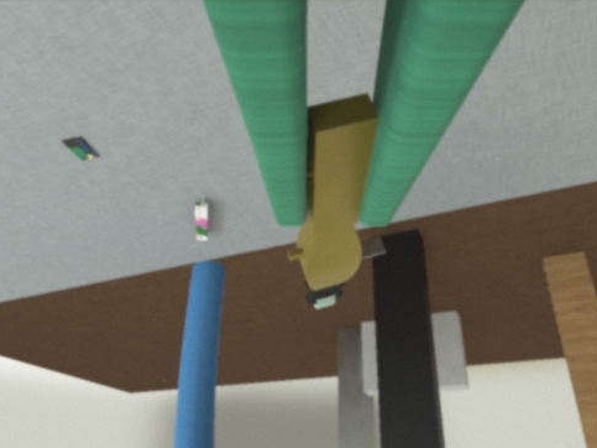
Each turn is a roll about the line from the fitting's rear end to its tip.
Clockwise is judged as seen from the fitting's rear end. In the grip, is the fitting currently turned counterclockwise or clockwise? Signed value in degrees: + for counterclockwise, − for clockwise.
16.7
